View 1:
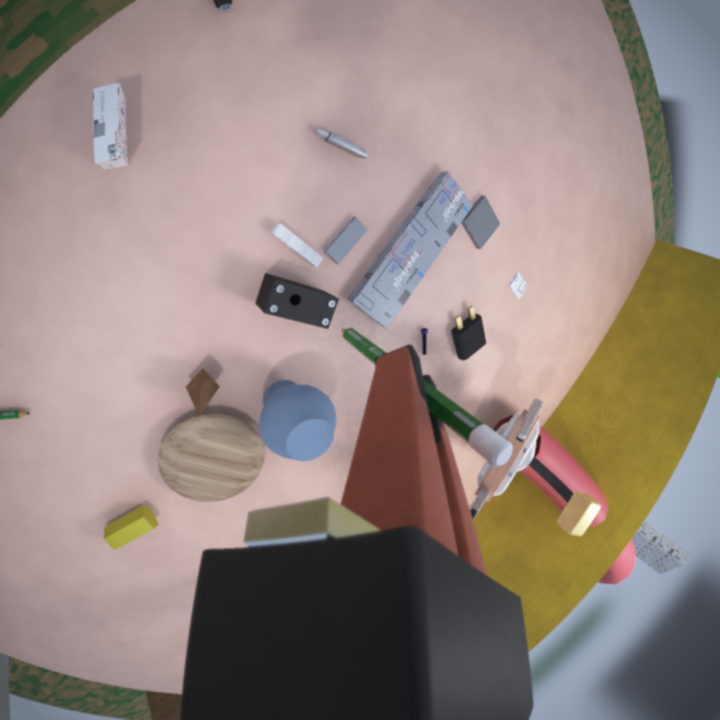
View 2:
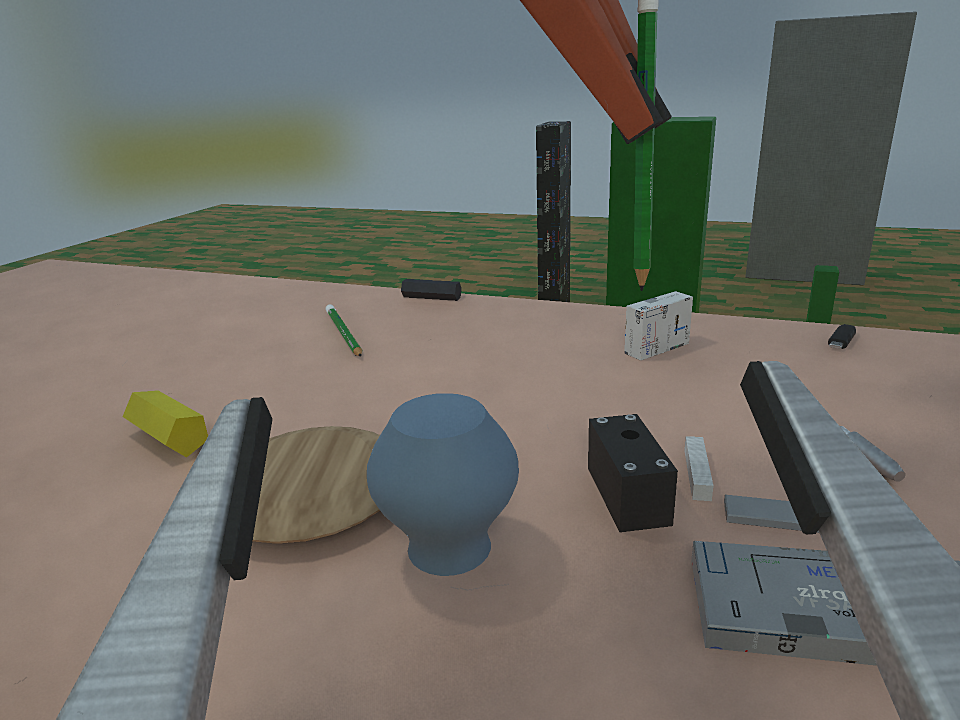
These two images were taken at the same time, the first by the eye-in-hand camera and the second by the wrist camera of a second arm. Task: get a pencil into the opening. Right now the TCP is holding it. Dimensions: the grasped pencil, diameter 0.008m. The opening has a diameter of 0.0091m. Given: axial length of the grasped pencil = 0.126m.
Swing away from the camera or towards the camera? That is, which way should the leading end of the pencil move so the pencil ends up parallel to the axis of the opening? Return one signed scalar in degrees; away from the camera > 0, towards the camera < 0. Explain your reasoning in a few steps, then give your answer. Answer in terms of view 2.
If it were straight, the pencil would be seen about 72° from end-on
It's seen about 78° from end-on
Its back end leans 78 - 72 = 6° away from the camera, so its leading end points towards the camera
Answer: 6

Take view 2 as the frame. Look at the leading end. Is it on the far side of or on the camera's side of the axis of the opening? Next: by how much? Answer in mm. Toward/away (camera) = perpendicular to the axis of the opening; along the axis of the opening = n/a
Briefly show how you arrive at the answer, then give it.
View 2: leading end at [641, 290], opening at [630, 434]
View 1: leading end at [342, 329], opening at [295, 299]
Let g be the gap along the axis, d the offset away from view 2's camera, and s the offset to the right in view 2
s ≈ 1.8 mm
In view 2 it looks 65.5 mm out along the axis: 0.86 g + 0.5 d = 65.5
In view 1 it looks 31.0 mm out along the axis: 0.4 g - 0.92 d + 0.03 s = 31.0
Solving: g = 76.4 mm, d = -0.4 mm
Answer: camera's side, 0.4 mm

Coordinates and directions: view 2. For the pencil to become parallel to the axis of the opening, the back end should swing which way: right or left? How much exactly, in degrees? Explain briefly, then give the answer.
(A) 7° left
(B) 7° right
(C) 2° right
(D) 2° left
Leading end at [641, 290]
50 mm back along its center line: [644, 177]
If it were straight, that would be at [647, 178]
The difference has a component of 3.5 px left
At about 2.4 px/mm, that's 3.5 / 2.4 = 1.5 mm
Its back end leans asin(1.5 / 50) = 2° that way, so its leading end points right
Answer: C

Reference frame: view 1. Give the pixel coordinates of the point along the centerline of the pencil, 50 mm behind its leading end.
[382, 360]

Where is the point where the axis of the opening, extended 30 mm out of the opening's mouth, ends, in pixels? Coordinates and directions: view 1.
[309, 310]

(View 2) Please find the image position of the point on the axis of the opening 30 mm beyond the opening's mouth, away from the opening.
[633, 380]

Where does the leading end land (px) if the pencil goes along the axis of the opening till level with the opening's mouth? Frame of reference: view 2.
[633, 435]

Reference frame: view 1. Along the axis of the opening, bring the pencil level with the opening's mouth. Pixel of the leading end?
[297, 298]

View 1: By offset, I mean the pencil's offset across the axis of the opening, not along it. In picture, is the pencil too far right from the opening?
Yes

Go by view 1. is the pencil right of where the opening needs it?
yes
